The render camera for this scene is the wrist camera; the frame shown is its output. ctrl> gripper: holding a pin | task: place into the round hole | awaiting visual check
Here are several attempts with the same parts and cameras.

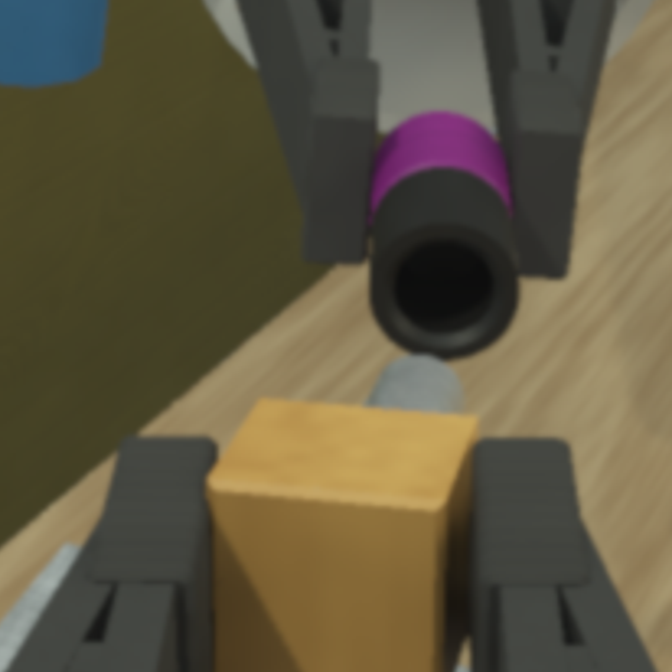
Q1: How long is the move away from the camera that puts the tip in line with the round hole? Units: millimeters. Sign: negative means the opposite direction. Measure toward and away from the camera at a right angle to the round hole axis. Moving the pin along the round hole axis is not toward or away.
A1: 0
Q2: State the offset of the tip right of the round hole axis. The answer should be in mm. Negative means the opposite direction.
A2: -2
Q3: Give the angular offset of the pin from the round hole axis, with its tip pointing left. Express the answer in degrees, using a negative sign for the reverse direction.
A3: -10
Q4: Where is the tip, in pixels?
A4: x=420, y=396

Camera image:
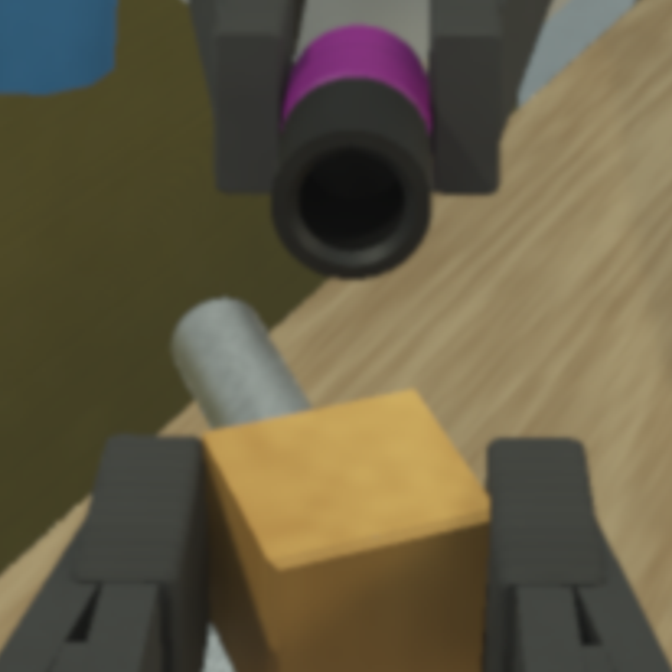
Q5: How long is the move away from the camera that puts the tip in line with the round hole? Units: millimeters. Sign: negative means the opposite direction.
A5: -6
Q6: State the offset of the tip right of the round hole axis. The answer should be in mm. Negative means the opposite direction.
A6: -9
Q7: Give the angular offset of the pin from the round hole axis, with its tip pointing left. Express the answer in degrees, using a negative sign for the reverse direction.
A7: 23
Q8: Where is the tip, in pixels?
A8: x=215, y=336

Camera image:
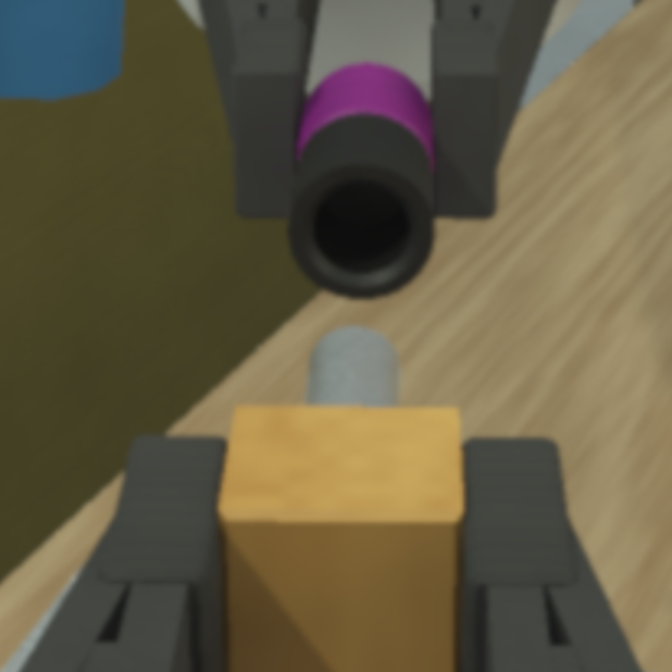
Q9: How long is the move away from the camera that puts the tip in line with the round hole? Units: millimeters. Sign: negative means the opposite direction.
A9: 0
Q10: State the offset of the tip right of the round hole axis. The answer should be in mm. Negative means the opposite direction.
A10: 0
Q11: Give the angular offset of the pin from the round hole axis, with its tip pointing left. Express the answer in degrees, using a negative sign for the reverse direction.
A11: 0
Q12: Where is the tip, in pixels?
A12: x=354, y=365

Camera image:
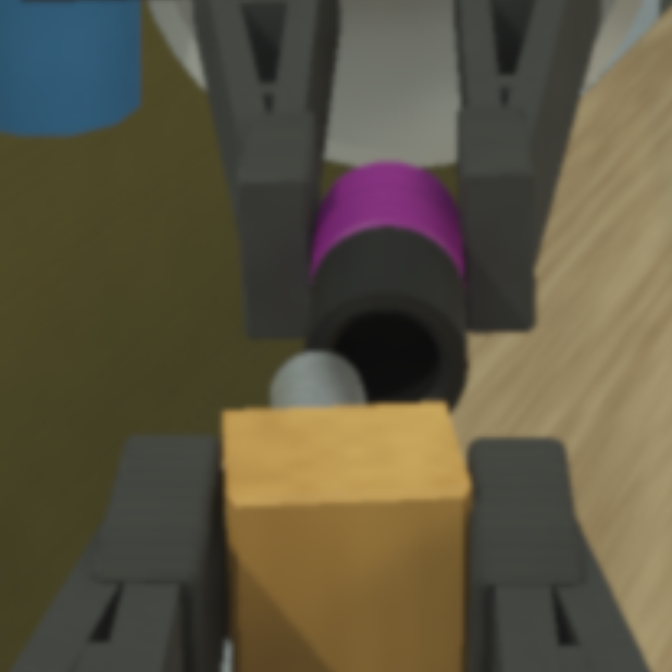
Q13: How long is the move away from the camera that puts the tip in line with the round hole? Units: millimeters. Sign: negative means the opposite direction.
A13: -1
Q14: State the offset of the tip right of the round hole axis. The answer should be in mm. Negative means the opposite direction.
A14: -5
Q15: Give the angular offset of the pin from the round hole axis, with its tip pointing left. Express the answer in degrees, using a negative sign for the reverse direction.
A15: 6
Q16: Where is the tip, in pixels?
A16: x=316, y=393

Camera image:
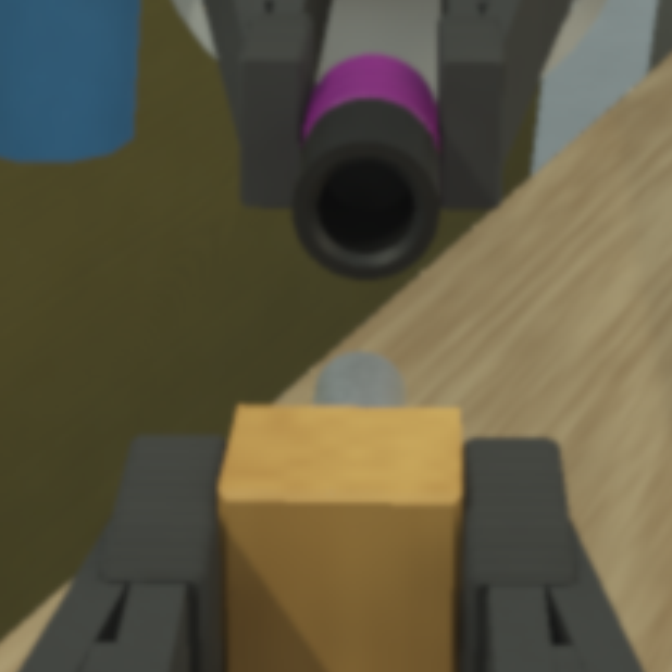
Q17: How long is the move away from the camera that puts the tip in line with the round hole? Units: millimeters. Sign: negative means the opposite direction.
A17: -5
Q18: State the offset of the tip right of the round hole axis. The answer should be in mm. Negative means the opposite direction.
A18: 1
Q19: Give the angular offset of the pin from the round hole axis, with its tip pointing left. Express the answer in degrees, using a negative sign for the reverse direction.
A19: -1
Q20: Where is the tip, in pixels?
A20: x=360, y=392

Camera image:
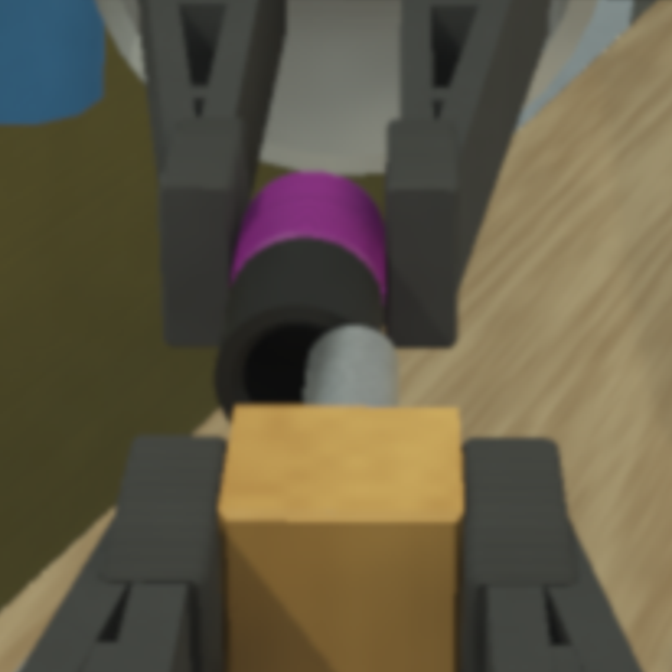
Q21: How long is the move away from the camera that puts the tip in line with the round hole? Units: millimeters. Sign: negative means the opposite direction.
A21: 2
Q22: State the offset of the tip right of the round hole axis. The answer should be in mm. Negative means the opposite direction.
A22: 4
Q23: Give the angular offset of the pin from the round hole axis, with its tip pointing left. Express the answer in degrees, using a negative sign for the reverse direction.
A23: 0
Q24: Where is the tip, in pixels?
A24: x=354, y=365

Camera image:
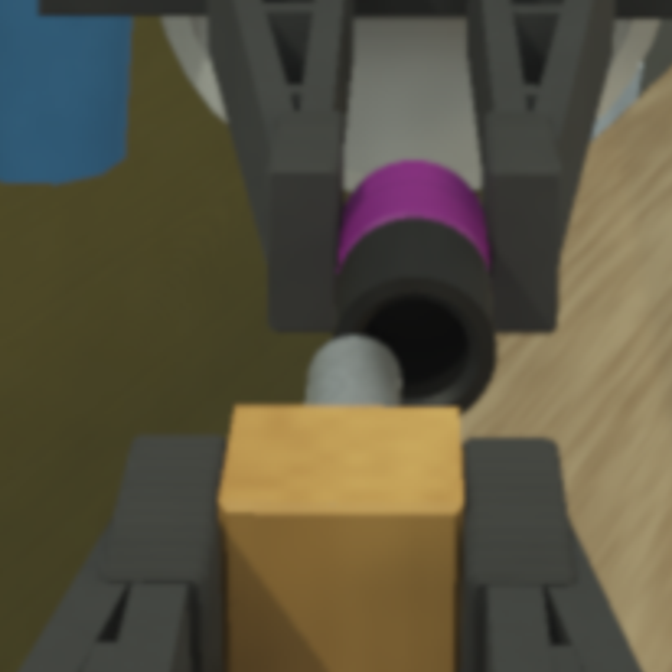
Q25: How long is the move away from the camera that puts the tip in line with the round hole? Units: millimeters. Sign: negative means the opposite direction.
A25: 0
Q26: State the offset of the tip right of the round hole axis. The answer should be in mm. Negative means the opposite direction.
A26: -5
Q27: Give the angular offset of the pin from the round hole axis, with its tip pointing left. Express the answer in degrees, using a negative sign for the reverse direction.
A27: 0
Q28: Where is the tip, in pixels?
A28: x=354, y=376

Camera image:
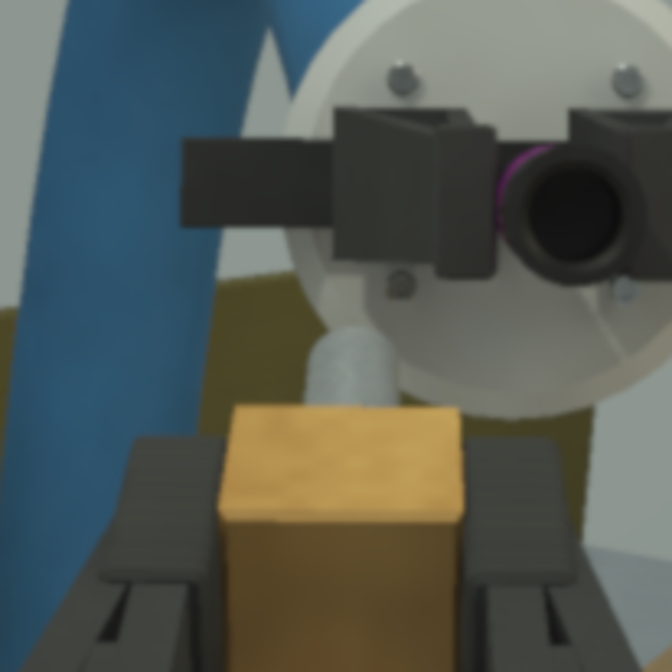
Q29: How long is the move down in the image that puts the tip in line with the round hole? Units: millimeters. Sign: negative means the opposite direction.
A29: -10
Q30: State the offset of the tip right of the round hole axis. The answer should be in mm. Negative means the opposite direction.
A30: -19
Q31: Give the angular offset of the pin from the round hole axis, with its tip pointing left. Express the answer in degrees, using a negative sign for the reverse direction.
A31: 0
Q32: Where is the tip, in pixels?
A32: x=354, y=365
